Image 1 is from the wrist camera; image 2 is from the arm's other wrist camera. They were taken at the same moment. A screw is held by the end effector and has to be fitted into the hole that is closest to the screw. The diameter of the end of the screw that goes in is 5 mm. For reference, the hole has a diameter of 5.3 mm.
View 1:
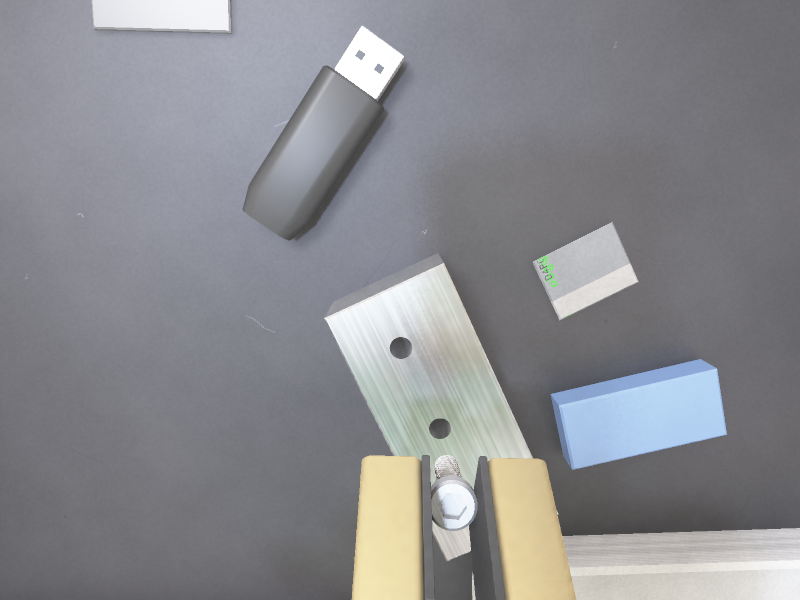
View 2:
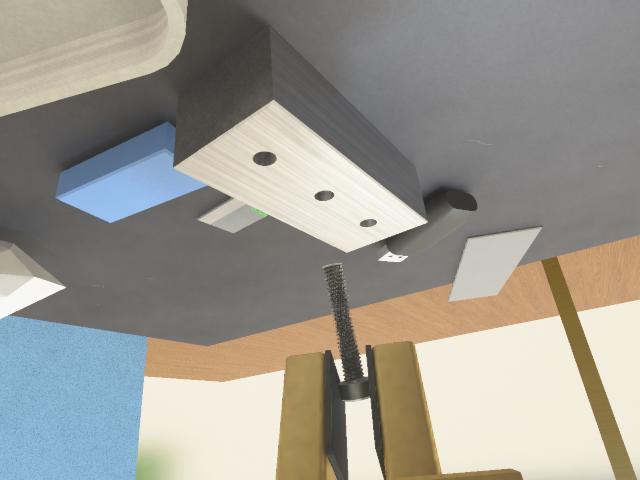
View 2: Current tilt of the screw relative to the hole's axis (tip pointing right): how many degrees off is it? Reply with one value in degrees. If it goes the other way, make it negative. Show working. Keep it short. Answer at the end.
Tip at (331, 264)
30 mm back along its center line: (357, 394)
If it were straight, that would be at (346, 398)
The difference has a component of 12.1 px right
At about 4.62 px/mm, that's 12.1 / 4.62 = 2.6 mm
Its back end leans asin(2.6 / 30) = 5° that way, so its tip points left
Answer: -5

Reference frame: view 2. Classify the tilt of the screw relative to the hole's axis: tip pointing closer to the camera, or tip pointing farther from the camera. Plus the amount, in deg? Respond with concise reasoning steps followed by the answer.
If it were straight, the screw would be seen about 68° from end-on
It's seen about 83° from end-on
Its back end leans 83 - 68 = 15° farther from the camera, so its tip points closer to the camera
Answer: Closer, 15°

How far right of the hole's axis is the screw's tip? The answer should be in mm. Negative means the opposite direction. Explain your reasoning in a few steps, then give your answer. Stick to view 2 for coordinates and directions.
Tip at (331, 264), hole at (324, 195)
Gap along the axis ≈ 19.3 mm
Pushed straight in, it lands at (324, 195)
Its miss has a component of 0.0 px left
Scale that way ≈ 3.87 px/mm
Offset = 0.0 / 3.87 = 0.0 mm
Answer: 0.0
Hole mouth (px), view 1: (440, 428)
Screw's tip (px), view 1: (446, 466)
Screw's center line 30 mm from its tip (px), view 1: (452, 505)
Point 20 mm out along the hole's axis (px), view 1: (446, 467)
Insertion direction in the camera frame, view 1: [0.00, -0.20, 0.98]
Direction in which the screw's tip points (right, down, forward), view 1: [0.04, 0.08, 1.00]
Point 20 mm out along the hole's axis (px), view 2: (332, 267)
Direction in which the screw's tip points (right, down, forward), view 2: [-0.19, -0.97, 0.18]
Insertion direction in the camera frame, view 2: [-0.09, -0.90, 0.43]
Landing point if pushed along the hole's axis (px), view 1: (440, 429)
